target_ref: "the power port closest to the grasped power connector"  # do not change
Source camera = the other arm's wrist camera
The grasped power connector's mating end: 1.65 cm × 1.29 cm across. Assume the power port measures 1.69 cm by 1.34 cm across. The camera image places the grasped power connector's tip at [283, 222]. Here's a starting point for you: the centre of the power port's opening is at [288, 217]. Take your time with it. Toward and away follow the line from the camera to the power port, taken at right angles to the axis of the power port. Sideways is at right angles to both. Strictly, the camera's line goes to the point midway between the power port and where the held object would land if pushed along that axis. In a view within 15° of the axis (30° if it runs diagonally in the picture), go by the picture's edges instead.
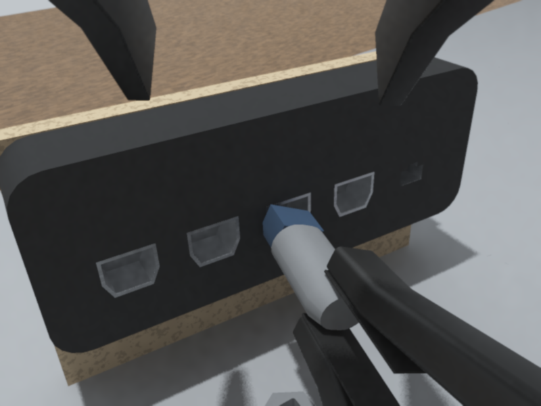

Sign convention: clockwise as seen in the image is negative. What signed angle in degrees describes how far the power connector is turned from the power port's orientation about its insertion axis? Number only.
-24

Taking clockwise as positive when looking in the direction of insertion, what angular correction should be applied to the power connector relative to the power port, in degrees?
-24°

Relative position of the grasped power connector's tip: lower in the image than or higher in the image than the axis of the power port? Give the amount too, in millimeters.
lower, 3 mm

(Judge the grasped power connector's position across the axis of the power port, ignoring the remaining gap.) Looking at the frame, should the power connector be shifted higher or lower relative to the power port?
Higher

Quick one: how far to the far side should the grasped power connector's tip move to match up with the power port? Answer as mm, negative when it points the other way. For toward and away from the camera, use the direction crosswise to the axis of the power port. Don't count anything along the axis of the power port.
2

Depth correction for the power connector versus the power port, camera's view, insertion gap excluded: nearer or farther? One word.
farther

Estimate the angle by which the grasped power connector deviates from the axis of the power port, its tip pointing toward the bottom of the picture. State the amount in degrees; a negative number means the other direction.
-9

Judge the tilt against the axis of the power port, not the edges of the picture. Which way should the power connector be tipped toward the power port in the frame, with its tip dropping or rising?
dropping

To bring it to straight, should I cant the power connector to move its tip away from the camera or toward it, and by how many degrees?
Tip toward the camera, 4°

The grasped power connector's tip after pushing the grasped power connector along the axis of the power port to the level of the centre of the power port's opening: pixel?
[281, 220]

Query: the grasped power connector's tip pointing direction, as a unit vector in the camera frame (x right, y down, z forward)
[-0.35, -0.51, 0.78]

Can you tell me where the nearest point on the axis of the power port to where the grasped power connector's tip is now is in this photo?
[291, 219]
